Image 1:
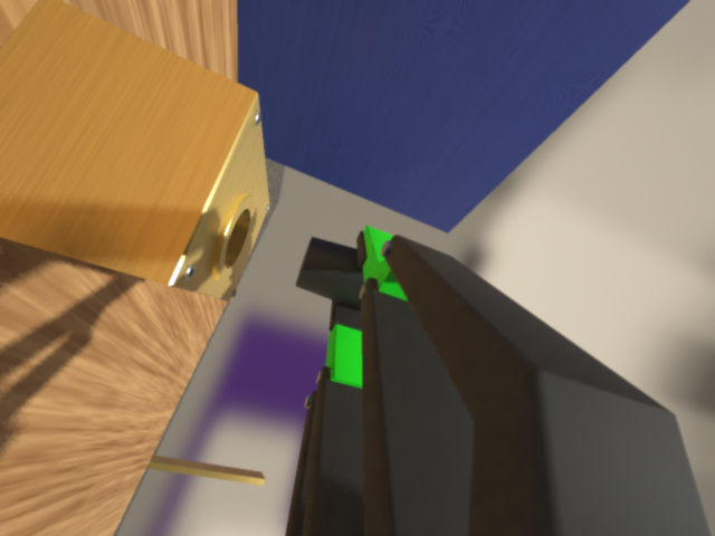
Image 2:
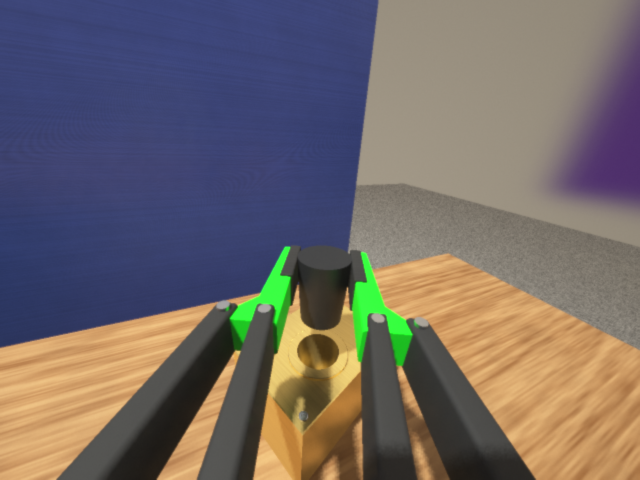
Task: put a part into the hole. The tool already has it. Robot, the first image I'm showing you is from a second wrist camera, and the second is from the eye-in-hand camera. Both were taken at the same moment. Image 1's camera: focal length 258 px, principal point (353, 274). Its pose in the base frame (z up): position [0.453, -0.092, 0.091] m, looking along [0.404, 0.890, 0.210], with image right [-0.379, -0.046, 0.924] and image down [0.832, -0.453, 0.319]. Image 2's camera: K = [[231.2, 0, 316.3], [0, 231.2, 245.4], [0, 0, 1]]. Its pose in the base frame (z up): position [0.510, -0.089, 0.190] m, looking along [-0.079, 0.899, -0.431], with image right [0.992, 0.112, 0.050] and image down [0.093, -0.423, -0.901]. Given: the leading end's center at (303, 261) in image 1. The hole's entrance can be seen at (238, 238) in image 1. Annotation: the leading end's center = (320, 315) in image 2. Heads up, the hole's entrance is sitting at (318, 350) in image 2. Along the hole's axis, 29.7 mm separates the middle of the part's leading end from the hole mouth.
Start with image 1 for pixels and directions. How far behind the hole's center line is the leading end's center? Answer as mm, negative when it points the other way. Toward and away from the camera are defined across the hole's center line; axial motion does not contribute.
-0.2

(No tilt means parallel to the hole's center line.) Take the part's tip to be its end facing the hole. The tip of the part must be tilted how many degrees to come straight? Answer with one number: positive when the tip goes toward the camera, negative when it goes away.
-2°
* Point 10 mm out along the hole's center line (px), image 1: (261, 246)
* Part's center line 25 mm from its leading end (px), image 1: (353, 277)
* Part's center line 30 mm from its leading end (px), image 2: (323, 272)
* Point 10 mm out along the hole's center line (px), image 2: (318, 339)
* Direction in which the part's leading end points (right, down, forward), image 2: [-0.05, 0.91, 0.40]
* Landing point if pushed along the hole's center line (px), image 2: (318, 350)
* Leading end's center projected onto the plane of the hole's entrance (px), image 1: (238, 239)
